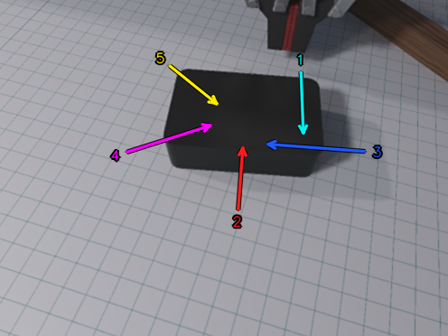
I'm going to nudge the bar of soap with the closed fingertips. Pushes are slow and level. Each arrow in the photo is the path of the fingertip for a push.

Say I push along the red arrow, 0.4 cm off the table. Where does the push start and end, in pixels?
From (238, 209) to (242, 148)

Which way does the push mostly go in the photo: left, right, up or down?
up

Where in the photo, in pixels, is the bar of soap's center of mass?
(245, 122)

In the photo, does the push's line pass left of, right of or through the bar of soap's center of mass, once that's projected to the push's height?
Through it

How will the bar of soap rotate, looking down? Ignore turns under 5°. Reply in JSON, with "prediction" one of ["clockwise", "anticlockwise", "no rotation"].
{"prediction": "no rotation"}
